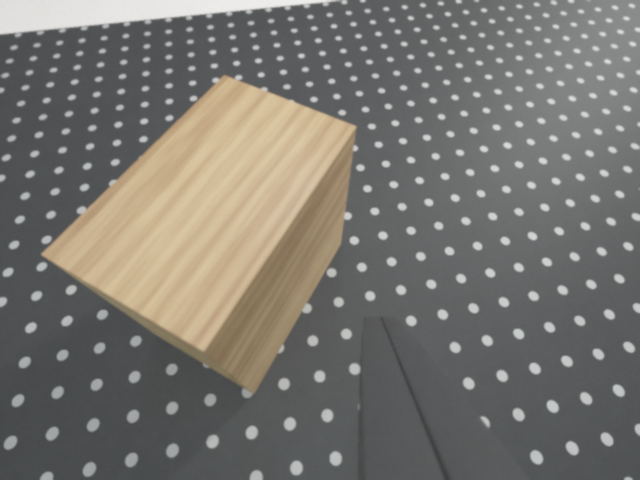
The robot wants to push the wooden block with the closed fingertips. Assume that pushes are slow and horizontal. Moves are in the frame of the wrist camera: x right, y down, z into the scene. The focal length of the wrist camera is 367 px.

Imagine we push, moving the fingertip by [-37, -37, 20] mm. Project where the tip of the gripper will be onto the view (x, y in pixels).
[266, 207]

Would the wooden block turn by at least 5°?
Yes.

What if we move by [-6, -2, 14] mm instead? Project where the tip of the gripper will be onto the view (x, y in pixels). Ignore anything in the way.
[353, 306]

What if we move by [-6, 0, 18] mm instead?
[355, 310]

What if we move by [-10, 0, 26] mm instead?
[340, 306]

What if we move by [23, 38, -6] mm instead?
[462, 462]
